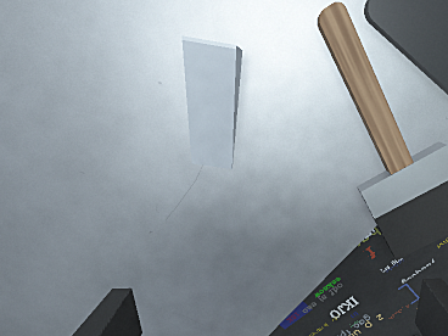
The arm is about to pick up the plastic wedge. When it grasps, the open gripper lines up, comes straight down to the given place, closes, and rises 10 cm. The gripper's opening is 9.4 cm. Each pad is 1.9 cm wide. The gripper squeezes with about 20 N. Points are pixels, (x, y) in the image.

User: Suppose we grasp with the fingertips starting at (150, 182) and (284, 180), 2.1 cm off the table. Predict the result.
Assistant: The fingers miss it, and close on air.
